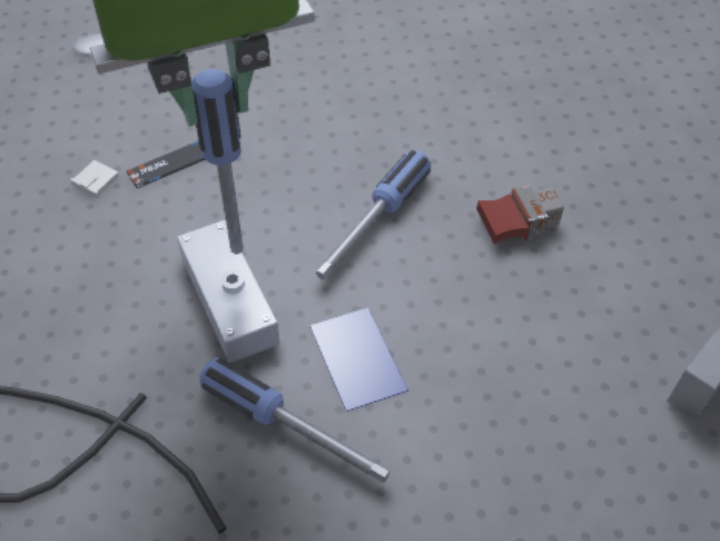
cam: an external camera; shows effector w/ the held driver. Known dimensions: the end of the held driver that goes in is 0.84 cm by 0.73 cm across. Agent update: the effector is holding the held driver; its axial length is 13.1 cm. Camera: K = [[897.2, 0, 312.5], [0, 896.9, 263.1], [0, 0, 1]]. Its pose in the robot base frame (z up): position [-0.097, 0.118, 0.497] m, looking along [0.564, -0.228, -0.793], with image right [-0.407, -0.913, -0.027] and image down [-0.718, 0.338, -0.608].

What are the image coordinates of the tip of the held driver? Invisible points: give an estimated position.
[237, 250]
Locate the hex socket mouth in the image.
[232, 278]
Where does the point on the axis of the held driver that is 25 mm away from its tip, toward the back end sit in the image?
[232, 222]
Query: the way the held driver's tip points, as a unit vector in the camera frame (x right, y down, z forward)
[0.04, 0.67, 0.74]
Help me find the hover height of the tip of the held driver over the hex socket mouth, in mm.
27.5
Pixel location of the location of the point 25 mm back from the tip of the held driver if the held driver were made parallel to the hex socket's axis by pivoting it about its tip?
[233, 224]
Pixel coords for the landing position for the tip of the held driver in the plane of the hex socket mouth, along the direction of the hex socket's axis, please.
[241, 276]
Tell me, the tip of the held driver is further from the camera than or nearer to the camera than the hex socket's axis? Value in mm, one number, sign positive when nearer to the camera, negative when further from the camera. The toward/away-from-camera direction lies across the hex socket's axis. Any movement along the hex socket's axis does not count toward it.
-0.6
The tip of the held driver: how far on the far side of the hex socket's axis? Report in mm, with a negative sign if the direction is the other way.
0.6
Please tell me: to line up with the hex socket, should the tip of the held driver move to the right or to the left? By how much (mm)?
5.8 mm left
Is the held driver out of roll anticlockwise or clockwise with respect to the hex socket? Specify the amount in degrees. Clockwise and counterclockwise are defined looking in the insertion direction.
Hard to tell from this view: somewhere between 9° clockwise and 26° anticlockwise. A closer look or another angle would help.
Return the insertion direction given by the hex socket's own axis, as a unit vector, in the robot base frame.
[0.00, 0.00, -1.00]
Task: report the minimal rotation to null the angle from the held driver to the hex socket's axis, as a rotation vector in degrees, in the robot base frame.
[-1, -4, 0]
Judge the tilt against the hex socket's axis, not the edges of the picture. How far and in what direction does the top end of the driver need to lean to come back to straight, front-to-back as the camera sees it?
5° toward the camera
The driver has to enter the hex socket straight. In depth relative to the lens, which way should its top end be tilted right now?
Toward the lens
